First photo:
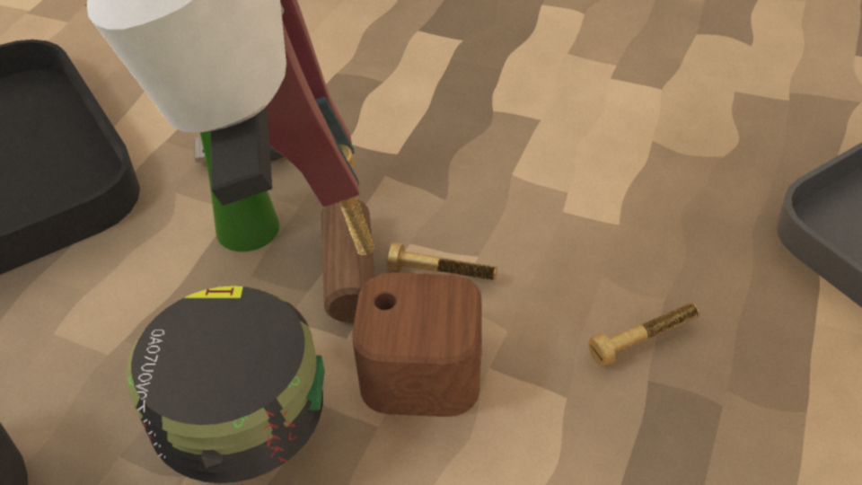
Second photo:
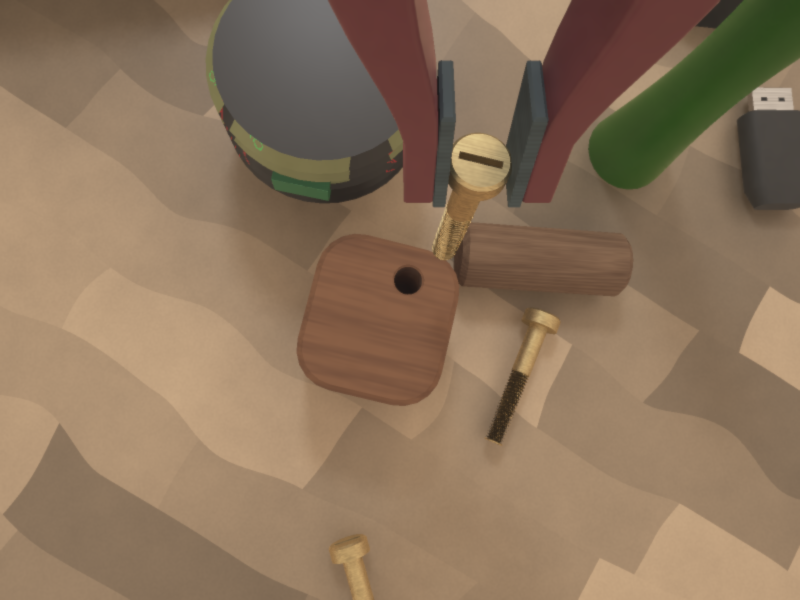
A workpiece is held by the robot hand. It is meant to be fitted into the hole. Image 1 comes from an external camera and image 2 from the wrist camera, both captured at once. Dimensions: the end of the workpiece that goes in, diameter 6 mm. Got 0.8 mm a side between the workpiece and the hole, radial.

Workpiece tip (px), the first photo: (365, 249)
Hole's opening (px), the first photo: (385, 300)
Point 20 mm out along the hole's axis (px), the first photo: (380, 260)
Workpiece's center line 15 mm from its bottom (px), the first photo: (354, 218)
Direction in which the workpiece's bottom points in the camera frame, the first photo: [0.18, 0.66, 0.72]
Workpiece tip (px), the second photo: (444, 249)
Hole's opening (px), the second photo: (408, 280)
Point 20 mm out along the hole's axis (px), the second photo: (416, 266)
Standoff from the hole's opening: 19.6 mm
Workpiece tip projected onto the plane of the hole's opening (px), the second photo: (432, 264)
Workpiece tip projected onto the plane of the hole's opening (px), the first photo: (370, 288)
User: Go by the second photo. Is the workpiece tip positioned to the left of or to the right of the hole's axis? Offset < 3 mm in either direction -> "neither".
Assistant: Right
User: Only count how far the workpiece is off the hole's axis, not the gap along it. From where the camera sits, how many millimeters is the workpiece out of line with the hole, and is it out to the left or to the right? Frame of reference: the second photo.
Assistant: 6.6 mm, to the right
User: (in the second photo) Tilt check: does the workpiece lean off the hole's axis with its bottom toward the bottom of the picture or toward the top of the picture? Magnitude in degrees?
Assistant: 8.7° down
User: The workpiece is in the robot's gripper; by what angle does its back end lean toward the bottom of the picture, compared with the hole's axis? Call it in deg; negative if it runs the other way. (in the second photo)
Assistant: -8.7
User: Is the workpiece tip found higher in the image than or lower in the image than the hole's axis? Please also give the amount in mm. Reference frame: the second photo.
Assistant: 4.3 mm higher
